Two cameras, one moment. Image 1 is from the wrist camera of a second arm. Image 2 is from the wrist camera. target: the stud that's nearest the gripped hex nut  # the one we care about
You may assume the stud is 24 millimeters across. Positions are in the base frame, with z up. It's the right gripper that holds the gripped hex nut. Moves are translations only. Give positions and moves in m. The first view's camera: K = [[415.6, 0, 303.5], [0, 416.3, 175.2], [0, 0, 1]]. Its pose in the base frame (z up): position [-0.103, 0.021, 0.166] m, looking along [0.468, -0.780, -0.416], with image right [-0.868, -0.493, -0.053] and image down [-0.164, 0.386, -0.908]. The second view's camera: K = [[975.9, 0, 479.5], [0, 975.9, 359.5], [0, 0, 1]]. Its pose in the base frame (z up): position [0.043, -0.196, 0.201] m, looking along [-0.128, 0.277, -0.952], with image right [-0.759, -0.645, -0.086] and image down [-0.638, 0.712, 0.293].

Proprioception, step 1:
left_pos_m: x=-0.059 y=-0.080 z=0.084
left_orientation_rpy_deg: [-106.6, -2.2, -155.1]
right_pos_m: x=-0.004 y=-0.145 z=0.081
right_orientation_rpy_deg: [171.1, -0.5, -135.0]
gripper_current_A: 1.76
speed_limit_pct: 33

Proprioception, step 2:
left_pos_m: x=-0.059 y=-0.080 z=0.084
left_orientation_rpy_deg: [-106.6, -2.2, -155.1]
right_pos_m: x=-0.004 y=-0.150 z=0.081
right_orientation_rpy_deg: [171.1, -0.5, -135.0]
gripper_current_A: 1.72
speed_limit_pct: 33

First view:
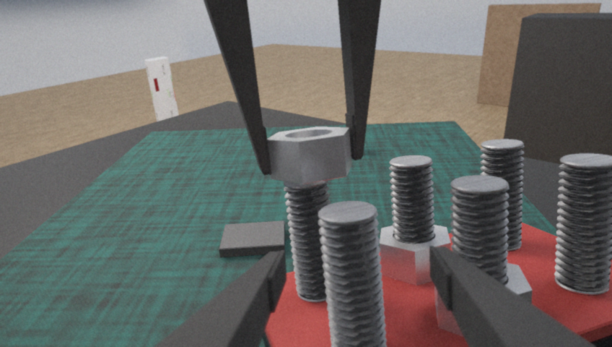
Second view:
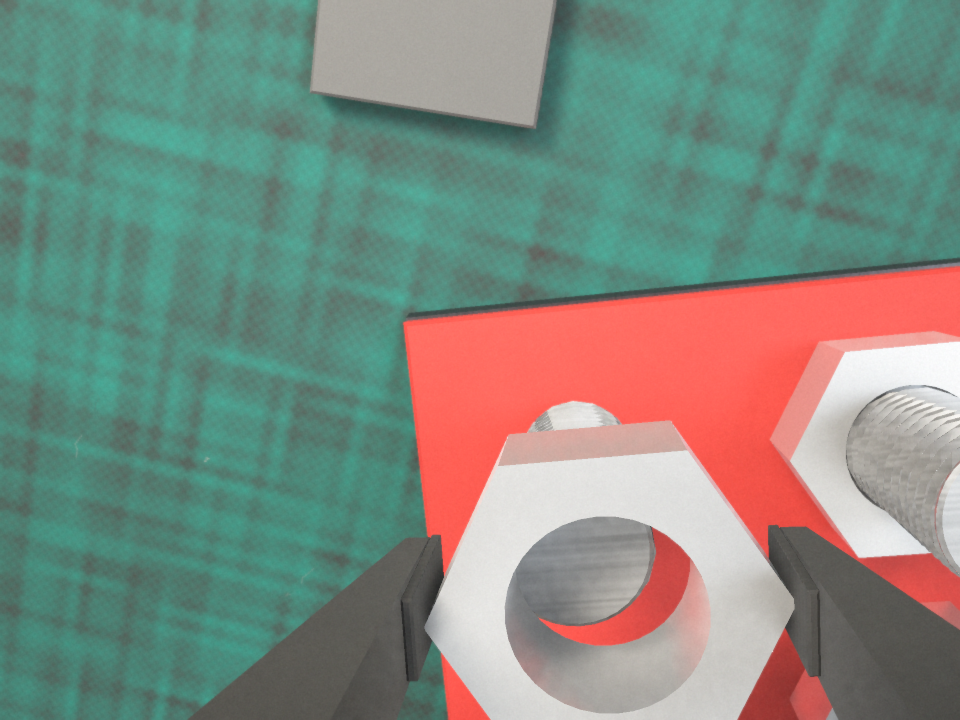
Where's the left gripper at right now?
x=-0.059 y=-0.080 z=0.084
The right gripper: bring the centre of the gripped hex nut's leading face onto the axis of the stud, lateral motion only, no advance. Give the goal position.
x=-0.001 y=-0.148 z=0.081
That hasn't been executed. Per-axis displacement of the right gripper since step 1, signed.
x=0.000 y=-0.005 z=0.000
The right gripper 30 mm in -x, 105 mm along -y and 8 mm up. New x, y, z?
x=-0.034 y=-0.255 z=0.089
